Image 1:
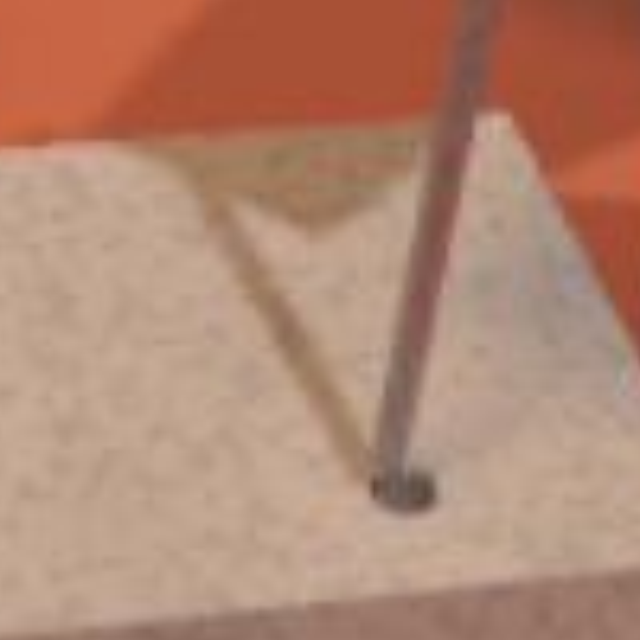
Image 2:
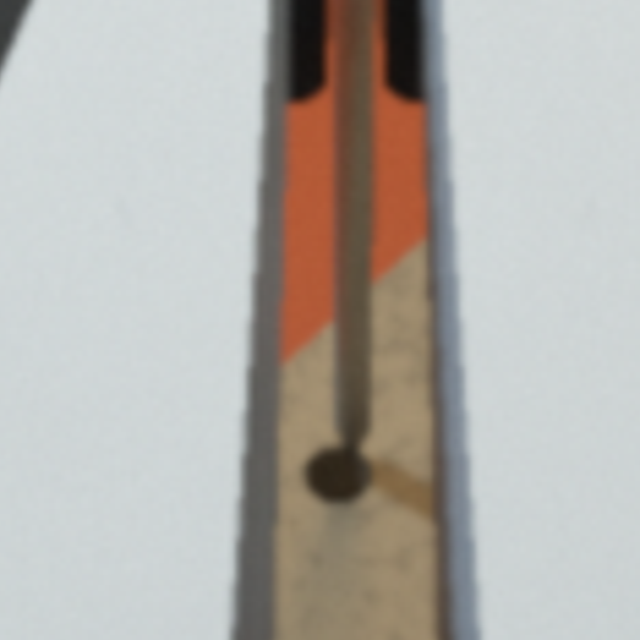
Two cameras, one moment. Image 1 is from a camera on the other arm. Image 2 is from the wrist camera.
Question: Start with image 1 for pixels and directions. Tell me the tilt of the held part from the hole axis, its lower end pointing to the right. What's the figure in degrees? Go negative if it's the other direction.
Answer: -4
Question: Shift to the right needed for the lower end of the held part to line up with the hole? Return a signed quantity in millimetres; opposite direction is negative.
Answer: 1.2
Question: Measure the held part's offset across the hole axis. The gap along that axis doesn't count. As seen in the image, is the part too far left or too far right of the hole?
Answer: Too far left
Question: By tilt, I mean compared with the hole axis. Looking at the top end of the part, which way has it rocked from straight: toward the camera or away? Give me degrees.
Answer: Away from the camera, 7°
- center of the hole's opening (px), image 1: (404,491)
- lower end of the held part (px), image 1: (381,492)
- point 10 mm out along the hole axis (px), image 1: (421,350)
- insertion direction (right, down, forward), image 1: [-0.06, 0.78, 0.62]
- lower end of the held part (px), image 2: (352,456)
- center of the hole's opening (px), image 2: (338,474)
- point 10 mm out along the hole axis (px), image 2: (337,355)
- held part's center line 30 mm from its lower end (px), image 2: (354,138)
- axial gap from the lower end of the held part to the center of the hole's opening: 0.2 mm
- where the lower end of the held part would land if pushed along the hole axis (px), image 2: (352,458)
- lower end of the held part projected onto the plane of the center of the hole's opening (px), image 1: (381,494)
